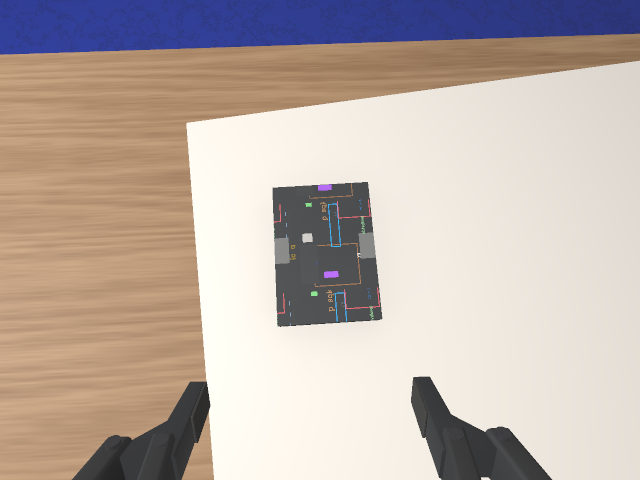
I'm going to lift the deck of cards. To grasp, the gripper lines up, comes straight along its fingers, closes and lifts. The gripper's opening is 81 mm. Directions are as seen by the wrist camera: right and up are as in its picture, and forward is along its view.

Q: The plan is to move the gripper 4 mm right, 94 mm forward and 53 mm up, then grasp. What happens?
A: It's held firmly, and lifts cleanly.

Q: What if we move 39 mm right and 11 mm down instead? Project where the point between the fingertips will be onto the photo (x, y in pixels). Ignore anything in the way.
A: [407, 419]

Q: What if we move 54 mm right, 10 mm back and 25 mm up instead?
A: [454, 335]

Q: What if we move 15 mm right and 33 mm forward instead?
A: [343, 363]
